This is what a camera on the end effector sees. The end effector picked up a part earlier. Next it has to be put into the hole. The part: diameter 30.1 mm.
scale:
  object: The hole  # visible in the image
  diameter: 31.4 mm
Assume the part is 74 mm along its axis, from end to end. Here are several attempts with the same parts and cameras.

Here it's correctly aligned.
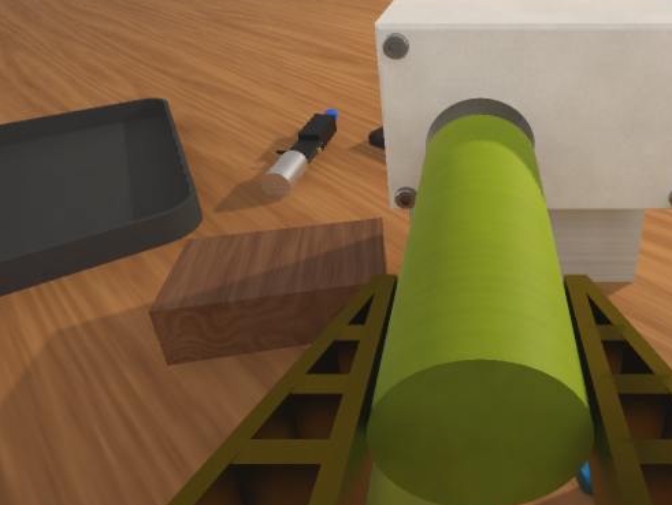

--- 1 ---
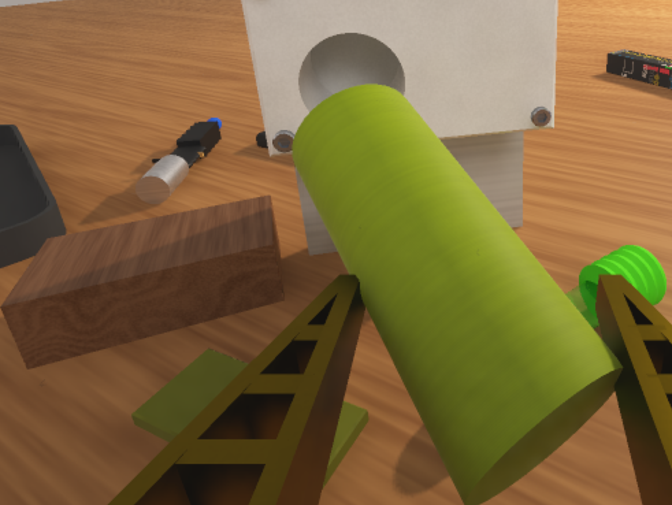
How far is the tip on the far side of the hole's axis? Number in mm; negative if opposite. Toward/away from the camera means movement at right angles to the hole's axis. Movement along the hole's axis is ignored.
2.6
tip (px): (356, 137)
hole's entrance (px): (353, 84)
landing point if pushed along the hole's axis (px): (358, 93)

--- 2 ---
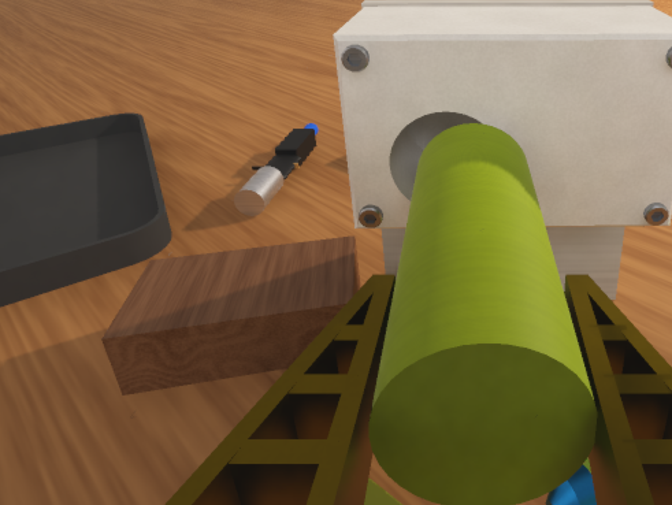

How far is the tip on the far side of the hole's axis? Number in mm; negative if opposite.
1.1
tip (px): (473, 175)
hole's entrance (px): (446, 164)
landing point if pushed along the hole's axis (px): (473, 169)

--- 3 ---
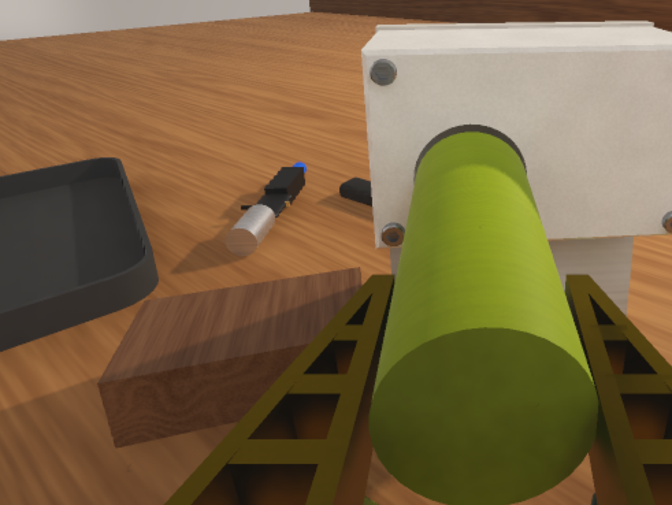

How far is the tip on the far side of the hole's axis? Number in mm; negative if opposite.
0.5
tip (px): (471, 184)
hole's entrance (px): (470, 178)
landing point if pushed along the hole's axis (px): (470, 180)

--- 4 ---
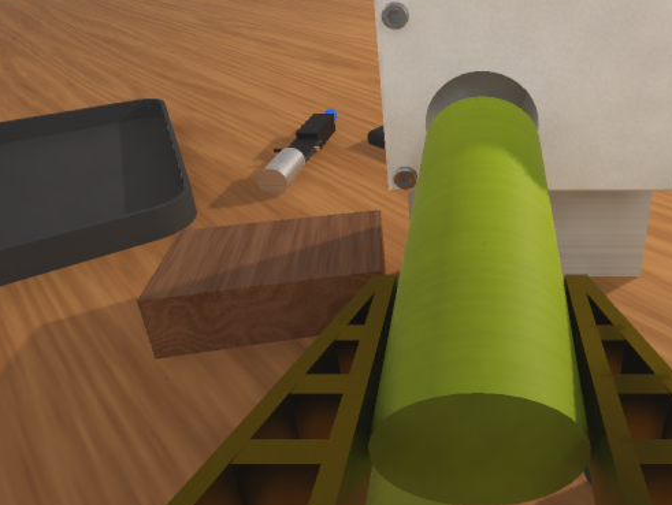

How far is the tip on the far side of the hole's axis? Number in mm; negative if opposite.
2.4
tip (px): (482, 146)
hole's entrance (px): (482, 125)
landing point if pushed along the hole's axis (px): (482, 133)
